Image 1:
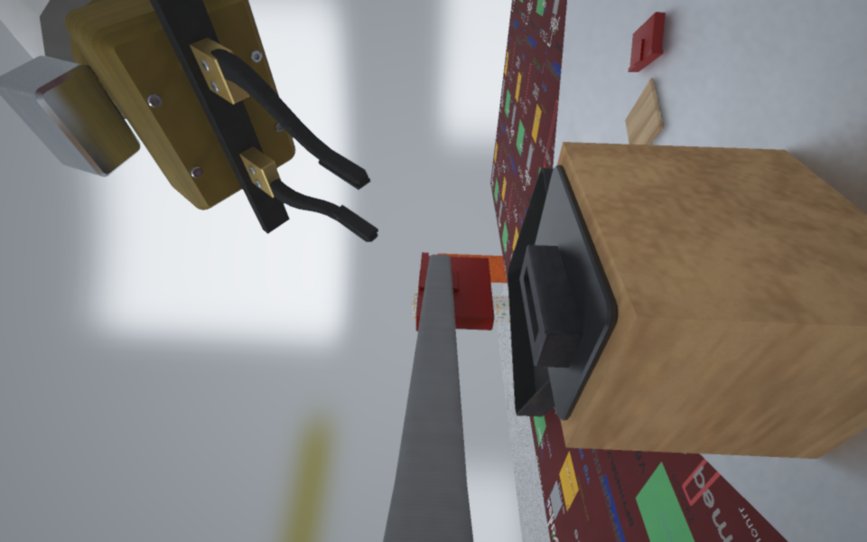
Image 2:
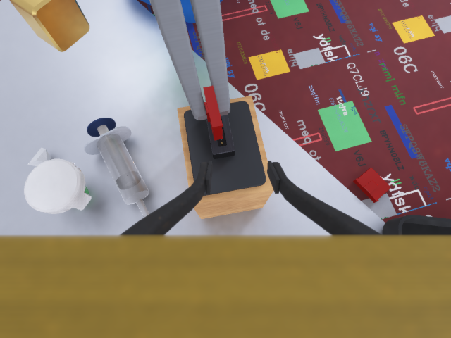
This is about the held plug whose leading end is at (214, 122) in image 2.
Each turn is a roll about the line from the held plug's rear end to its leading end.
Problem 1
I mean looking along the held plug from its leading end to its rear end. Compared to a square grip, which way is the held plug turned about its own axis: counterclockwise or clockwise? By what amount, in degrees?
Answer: 0.0°

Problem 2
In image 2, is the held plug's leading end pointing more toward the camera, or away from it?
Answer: away
